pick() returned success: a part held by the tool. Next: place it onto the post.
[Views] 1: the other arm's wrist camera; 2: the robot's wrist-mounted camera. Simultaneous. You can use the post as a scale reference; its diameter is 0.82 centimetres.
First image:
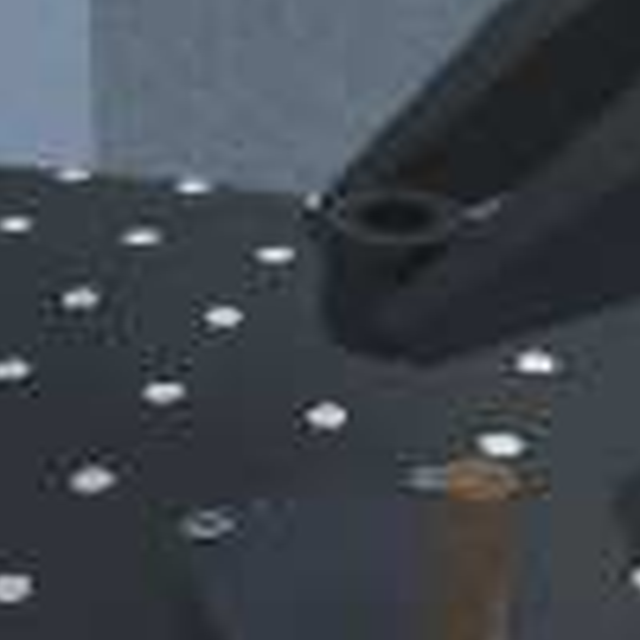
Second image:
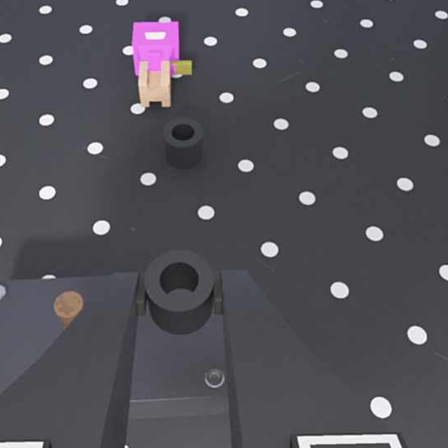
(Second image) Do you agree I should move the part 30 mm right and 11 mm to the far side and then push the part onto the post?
Not yet. That move goes the wrong way. Shift the part 30 mm left and 11 mm to the far side. Then guide it straight on.
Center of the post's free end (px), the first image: [478, 477]
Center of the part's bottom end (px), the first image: [392, 328]
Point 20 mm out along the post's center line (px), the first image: [490, 316]
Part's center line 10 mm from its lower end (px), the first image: [394, 256]
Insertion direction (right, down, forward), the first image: [-0.05, 0.76, 0.65]
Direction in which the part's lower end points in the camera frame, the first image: [-0.05, 0.76, 0.65]
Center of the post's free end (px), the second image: [68, 304]
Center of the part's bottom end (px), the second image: [180, 305]
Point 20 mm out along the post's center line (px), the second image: [53, 270]
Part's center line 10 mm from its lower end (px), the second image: [179, 289]
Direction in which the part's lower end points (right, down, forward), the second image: [0.01, 0.58, 0.81]
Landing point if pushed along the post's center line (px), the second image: [181, 308]
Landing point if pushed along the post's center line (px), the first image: [391, 345]
